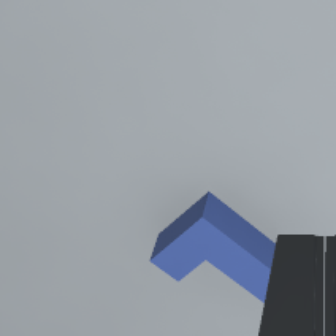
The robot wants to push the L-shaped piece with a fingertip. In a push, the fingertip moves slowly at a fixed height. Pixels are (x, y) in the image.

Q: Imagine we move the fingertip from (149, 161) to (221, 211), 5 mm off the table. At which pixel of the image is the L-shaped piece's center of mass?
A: (237, 256)

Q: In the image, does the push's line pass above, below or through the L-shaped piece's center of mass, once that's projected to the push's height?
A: Above it

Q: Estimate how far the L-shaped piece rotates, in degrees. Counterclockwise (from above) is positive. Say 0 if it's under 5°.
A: -16
